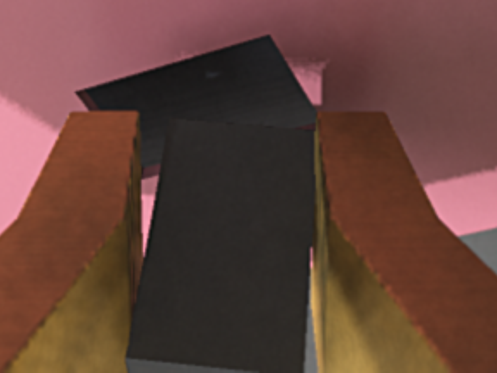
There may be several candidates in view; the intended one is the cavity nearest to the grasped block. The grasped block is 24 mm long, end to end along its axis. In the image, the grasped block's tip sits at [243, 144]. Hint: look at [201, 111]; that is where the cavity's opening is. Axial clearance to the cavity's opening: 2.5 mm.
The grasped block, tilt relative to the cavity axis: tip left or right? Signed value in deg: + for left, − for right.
-2

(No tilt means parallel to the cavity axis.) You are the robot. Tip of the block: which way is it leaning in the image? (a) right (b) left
a

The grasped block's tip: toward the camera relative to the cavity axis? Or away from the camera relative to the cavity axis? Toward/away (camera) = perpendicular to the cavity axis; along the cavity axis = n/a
Away

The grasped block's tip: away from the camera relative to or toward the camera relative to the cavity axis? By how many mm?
Away, 1.2 mm

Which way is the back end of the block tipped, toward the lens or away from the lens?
Away from the lens

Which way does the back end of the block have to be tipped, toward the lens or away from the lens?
Toward the lens

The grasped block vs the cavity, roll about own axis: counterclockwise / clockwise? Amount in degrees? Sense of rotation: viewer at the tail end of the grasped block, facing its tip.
Clockwise, 26°

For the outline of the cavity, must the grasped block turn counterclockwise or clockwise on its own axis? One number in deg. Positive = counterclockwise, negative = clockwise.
26

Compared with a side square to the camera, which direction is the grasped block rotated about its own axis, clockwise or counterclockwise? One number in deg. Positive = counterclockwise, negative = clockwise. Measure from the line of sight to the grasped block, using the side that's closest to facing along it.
4
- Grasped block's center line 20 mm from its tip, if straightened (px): [228, 337]
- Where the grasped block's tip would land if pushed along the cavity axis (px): [245, 124]
